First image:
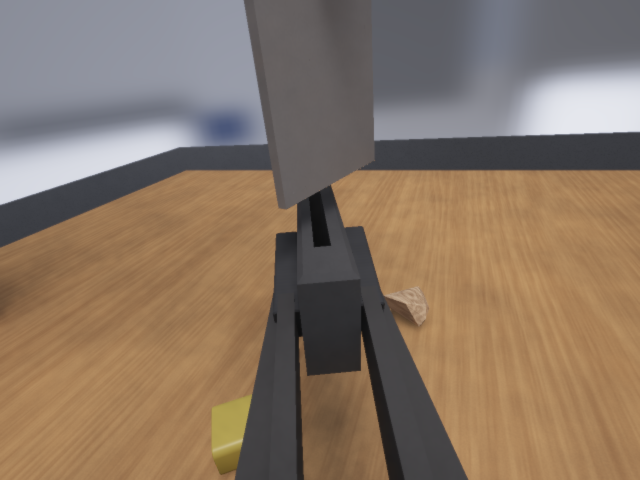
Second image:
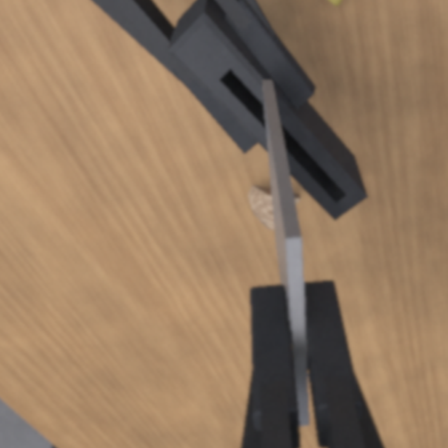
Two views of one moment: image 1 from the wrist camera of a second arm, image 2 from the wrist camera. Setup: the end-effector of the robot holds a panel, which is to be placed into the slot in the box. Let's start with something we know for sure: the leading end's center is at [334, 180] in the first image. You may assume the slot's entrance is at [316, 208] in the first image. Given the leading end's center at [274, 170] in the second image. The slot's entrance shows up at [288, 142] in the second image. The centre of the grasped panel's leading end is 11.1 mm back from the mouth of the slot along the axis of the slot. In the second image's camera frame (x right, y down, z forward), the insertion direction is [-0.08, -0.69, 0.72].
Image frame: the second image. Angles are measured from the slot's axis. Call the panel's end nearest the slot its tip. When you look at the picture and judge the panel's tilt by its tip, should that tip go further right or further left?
The tip should go further right.
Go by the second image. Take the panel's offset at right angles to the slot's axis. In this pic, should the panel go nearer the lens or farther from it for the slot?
Nearer
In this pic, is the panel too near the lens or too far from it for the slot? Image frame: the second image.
Too far
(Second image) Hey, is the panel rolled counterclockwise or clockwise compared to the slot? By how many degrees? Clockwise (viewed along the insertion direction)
Clockwise, 38°
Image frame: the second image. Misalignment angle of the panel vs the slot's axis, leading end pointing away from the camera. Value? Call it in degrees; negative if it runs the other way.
1
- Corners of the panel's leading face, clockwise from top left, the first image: [278, 208], [368, 160], [374, 160], [286, 210]
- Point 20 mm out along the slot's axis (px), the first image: [313, 158]
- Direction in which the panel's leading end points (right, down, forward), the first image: [0.10, 0.89, 0.45]
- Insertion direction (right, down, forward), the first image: [0.06, 0.89, 0.45]
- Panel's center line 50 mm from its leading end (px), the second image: [286, 254]
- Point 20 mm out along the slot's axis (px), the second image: [292, 170]
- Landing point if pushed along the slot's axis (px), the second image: [272, 155]
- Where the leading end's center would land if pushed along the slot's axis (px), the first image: [336, 207]
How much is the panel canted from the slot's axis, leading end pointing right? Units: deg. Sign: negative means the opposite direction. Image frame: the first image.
2
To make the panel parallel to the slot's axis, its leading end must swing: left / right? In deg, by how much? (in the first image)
Left, 2°
